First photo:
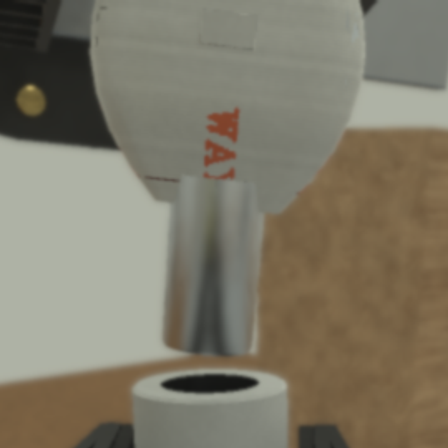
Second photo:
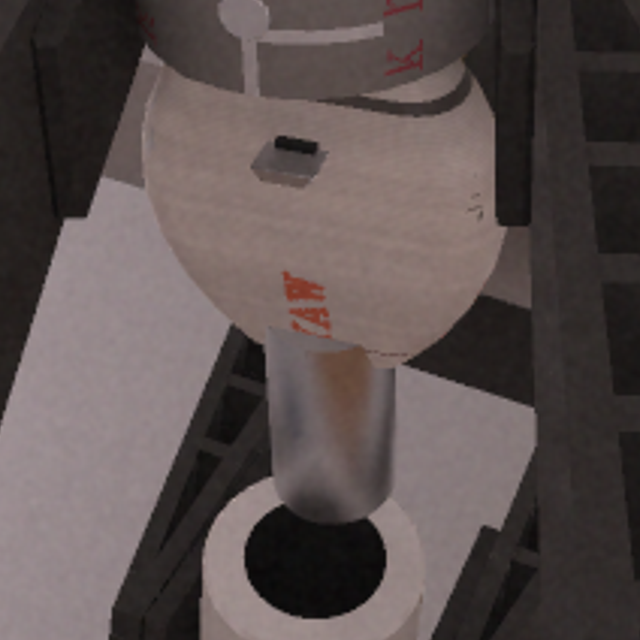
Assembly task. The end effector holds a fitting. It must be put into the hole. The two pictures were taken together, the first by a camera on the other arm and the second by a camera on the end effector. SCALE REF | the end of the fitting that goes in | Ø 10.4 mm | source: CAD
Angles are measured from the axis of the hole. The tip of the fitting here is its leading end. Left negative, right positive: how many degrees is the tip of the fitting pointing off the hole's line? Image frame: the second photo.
5.4°
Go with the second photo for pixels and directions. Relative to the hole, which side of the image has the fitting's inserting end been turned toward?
Right
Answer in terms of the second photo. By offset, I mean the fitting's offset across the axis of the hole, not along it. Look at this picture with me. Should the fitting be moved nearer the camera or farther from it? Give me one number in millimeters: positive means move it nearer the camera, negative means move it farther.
+3.9 mm
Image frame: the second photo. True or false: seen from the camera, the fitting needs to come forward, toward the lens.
True
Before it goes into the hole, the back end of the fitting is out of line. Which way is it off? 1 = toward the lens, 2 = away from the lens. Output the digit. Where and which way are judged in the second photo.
2
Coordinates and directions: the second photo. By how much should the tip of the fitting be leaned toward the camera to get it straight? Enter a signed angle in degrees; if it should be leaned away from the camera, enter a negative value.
-3.3°
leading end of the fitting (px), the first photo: x=207, y=346
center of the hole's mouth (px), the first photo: x=210, y=383
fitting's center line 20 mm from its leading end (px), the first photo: x=220, y=164
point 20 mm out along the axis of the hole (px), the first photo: x=204, y=211
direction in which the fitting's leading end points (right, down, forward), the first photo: [-0.10, 0.95, 0.30]
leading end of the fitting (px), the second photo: x=335, y=477
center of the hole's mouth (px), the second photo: x=315, y=556
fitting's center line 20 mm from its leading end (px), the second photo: x=328, y=291
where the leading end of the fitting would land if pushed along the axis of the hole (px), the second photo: x=331, y=518
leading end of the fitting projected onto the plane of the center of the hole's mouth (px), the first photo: x=208, y=390
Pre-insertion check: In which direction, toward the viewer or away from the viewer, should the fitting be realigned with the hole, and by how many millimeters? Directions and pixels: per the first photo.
Away from the viewer, 4.1 mm
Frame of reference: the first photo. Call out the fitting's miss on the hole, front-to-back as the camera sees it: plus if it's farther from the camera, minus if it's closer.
-4.1 mm
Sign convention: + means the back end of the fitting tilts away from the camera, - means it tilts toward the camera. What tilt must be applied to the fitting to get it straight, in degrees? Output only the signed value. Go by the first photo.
+2.1
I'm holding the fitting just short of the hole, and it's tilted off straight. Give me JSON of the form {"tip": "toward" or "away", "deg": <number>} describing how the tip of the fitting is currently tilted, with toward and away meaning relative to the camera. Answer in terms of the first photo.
{"tip": "away", "deg": 2.1}
